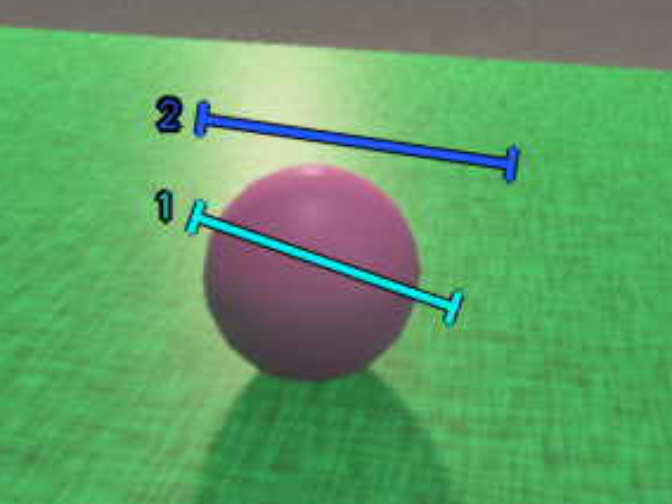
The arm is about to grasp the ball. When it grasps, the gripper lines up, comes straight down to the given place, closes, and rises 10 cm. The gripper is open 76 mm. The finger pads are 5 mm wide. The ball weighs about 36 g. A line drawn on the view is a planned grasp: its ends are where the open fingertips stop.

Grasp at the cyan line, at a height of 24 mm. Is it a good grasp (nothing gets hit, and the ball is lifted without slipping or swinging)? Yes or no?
Yes
